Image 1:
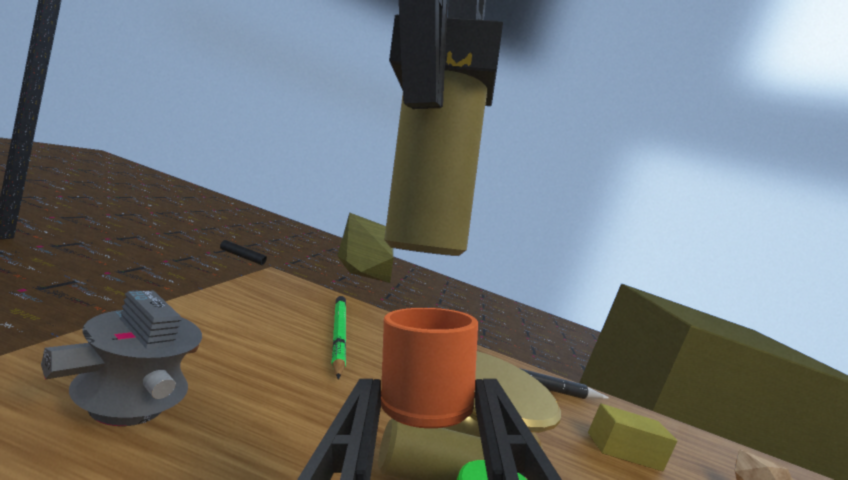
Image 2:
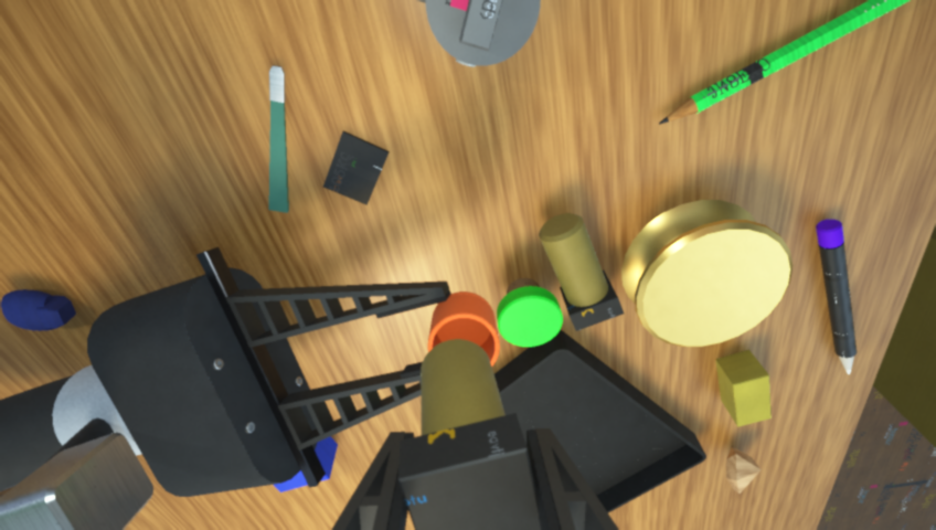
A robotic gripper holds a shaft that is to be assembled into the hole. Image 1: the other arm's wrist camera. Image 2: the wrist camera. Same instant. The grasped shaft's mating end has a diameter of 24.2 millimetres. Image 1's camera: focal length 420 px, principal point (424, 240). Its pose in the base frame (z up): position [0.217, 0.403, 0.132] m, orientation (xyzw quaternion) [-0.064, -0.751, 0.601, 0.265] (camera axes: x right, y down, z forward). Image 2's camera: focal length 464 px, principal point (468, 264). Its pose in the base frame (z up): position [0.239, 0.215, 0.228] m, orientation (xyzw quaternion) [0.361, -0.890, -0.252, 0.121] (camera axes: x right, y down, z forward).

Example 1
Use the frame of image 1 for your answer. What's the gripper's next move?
Swing the shaft's tail end 5° left and 3° closer to the camera, pivoting on its tip. Shift the shaft 2.7 mm right and 2.1 mm farther from the camera. Then guide it straight in.
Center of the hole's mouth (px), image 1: (430, 318)
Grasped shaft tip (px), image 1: (424, 251)
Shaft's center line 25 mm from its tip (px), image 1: (435, 166)
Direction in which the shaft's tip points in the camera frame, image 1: [-0.13, 0.99, 0.00]
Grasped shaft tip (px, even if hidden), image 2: (455, 367)
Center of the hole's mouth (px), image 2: (463, 347)
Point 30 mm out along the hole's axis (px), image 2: (464, 387)
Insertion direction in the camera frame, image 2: [-0.01, -0.26, 0.96]
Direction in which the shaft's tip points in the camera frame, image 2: [-0.10, -0.32, 0.94]
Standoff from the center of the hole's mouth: 20.1 mm
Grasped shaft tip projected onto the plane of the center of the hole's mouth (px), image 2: (456, 342)
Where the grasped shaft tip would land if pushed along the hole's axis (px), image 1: (421, 319)
